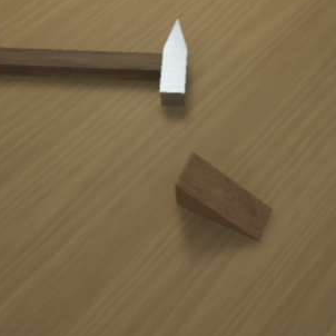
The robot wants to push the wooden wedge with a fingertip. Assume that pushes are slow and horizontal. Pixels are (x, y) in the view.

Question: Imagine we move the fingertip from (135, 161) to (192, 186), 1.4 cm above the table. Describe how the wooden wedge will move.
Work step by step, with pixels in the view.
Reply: In the view, it goes mostly right.
The center of mass is at (213, 196).
The push's line passes through the center of mass.
Pushing right, through the center of mass, slides it with almost no turn.
Answer: It slides along with almost no turn.
